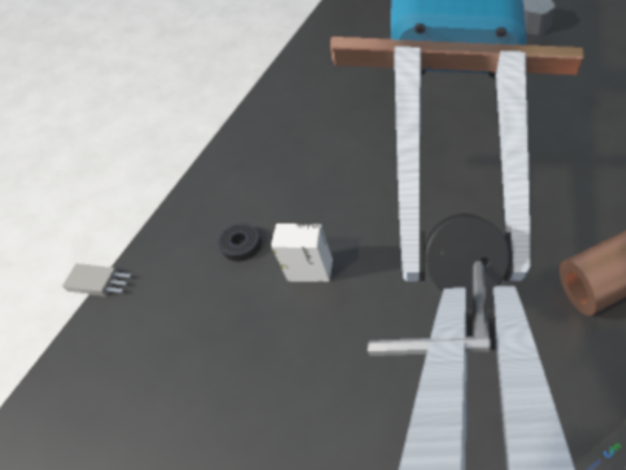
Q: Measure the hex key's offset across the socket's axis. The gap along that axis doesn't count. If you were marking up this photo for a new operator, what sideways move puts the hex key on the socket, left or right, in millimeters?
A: Right, 2.9 mm
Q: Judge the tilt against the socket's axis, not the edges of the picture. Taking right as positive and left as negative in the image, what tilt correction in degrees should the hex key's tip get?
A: -6°
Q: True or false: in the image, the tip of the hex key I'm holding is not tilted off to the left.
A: True
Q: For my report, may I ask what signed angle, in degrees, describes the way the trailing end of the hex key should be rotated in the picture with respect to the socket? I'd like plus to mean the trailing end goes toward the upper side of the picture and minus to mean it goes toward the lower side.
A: +6°
